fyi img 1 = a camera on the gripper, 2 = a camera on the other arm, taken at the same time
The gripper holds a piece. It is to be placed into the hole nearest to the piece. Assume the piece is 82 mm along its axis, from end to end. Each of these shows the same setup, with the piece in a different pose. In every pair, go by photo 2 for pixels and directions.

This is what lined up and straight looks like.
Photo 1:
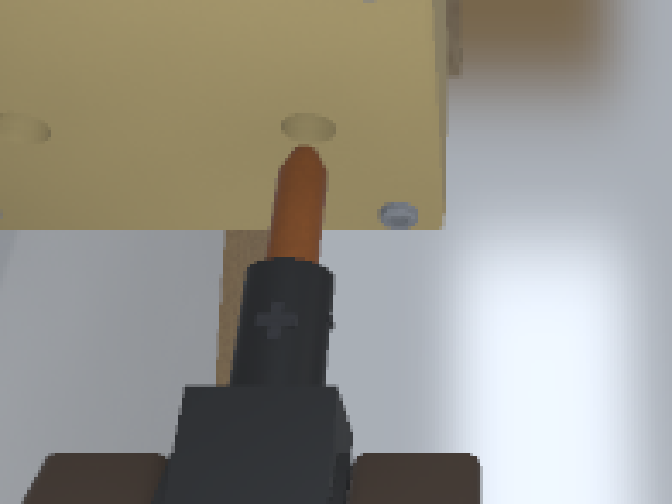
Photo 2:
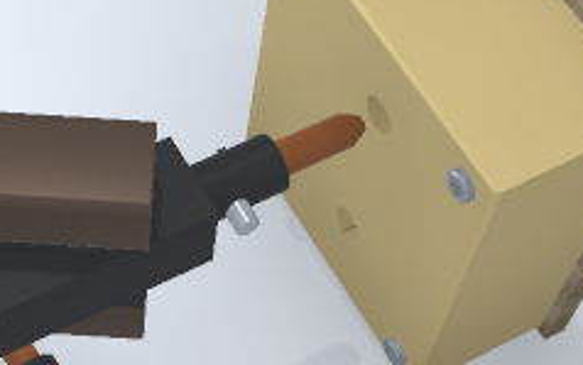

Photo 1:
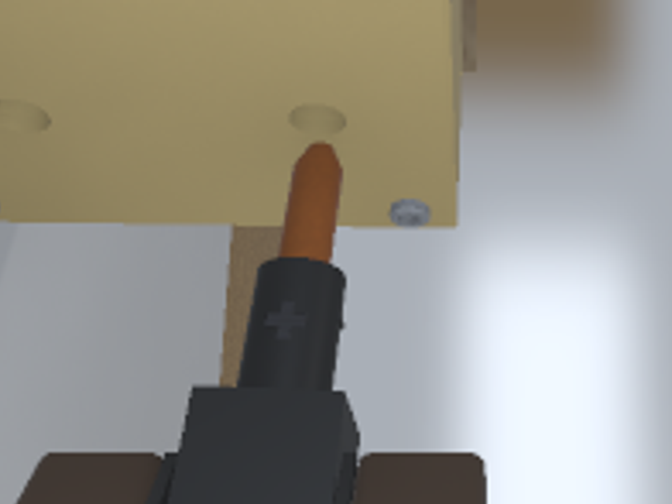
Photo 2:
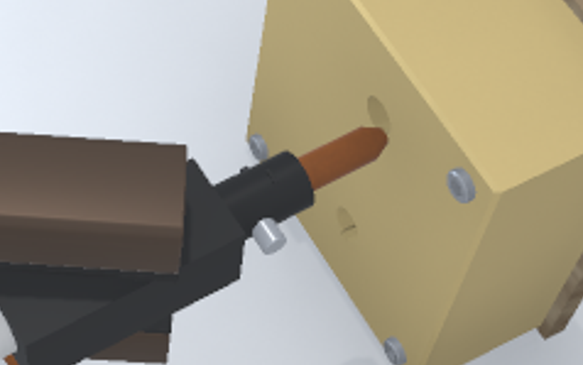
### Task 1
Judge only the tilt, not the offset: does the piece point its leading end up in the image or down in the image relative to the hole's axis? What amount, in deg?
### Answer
2.2° up
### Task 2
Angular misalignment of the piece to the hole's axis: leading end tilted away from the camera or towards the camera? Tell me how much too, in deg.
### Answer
0.5° towards
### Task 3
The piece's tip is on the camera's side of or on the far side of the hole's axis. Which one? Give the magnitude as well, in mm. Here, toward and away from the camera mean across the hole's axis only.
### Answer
2 mm to the camera's side
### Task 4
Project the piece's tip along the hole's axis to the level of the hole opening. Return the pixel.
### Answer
[391, 132]

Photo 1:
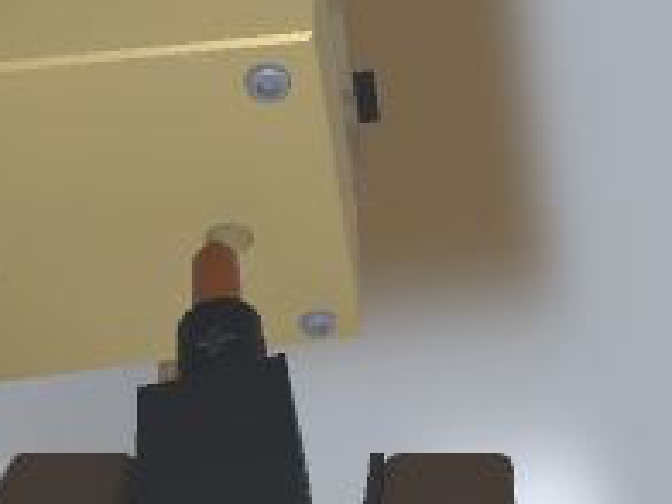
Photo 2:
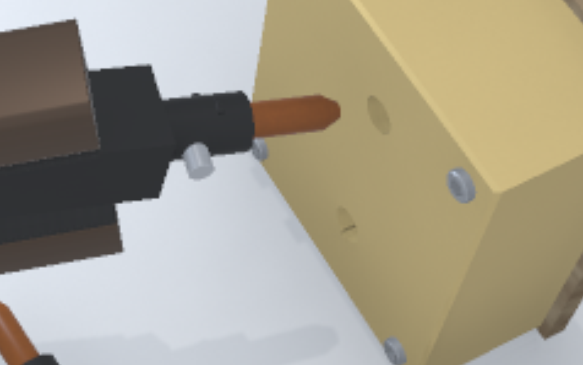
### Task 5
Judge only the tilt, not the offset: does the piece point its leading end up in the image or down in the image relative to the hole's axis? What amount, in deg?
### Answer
15.9° down
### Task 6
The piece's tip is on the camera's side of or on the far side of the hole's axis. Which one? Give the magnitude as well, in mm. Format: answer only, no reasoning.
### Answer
2 mm to the far side
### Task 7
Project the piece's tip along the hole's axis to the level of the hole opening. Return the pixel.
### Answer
[363, 98]

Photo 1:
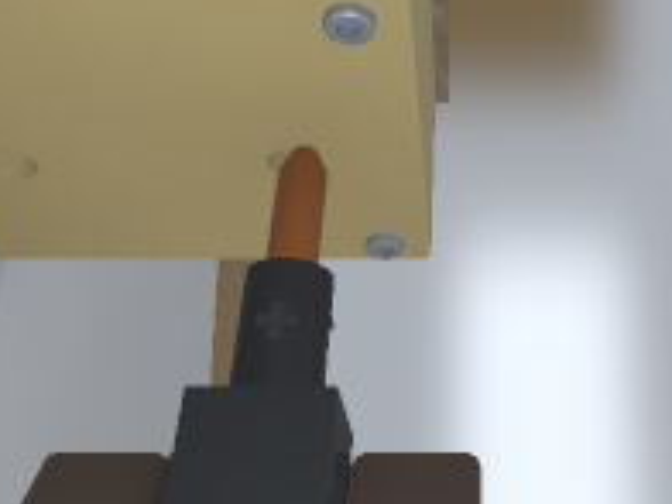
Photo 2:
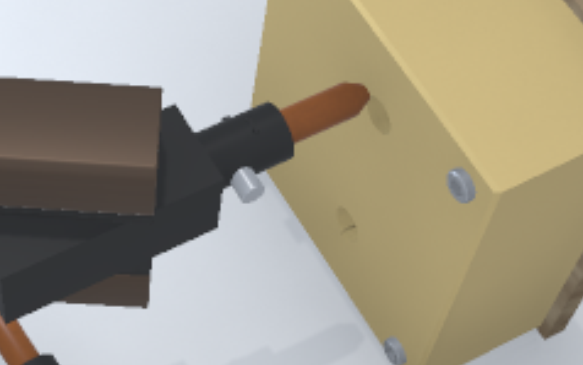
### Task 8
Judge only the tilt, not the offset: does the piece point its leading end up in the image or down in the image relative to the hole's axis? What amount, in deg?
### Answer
0.0°
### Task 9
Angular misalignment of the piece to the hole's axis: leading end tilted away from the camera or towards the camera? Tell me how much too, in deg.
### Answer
0.0°
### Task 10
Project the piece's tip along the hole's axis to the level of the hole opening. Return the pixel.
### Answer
[368, 91]
